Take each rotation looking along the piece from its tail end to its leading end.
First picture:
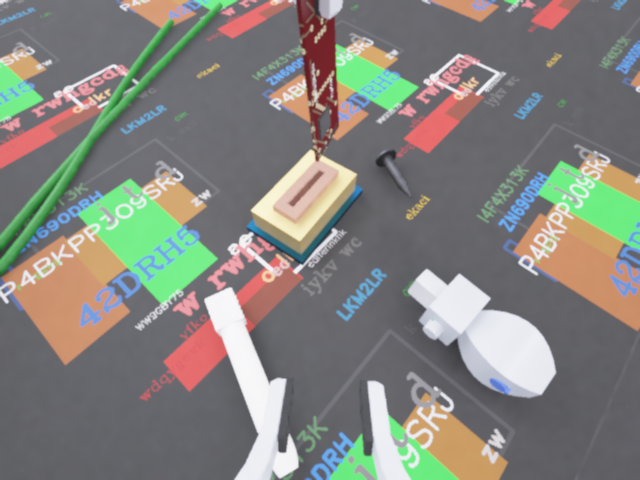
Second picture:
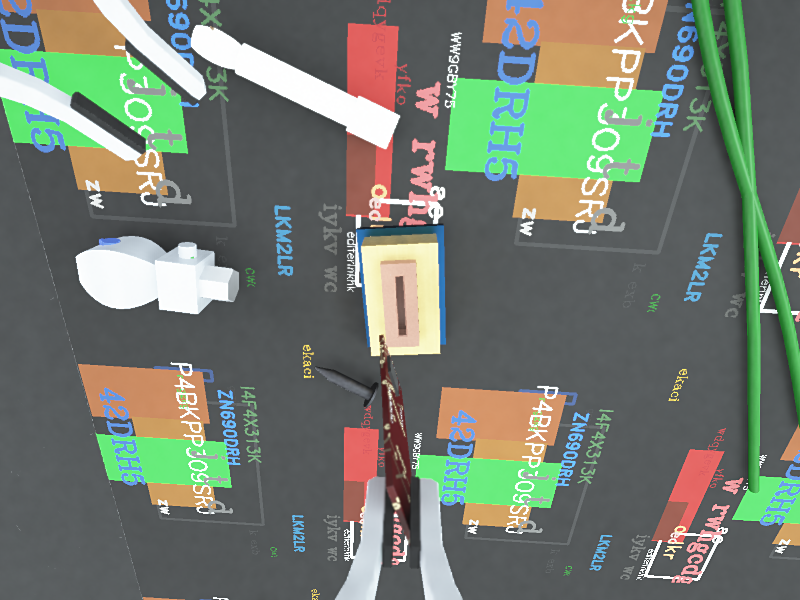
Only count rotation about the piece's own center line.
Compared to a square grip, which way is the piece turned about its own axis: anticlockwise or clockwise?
anticlockwise
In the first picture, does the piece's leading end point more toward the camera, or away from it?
away
